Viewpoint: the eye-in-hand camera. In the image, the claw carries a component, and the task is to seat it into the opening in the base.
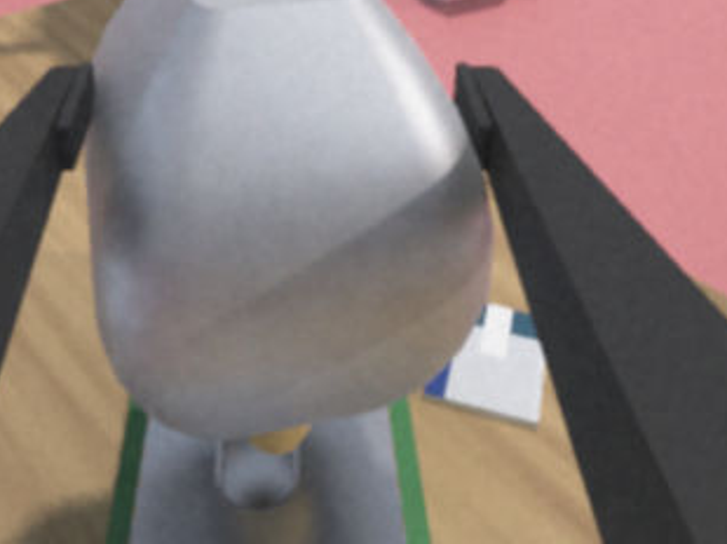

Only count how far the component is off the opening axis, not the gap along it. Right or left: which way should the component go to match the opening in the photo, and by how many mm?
Left, 1.8 mm
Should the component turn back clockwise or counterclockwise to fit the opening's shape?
clockwise
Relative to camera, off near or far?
Far
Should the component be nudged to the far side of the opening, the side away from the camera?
No
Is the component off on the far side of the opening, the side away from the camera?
Yes
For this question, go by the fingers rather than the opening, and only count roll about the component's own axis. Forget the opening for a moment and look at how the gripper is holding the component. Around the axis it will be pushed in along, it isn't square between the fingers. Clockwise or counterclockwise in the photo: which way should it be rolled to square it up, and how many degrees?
clockwise, 12 degrees
